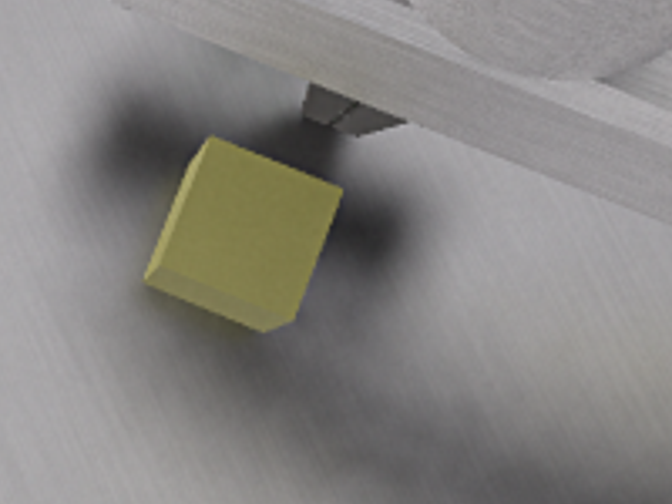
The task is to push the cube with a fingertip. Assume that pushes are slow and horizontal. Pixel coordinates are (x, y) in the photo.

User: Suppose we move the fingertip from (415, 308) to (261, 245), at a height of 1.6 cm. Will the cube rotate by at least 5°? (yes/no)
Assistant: no
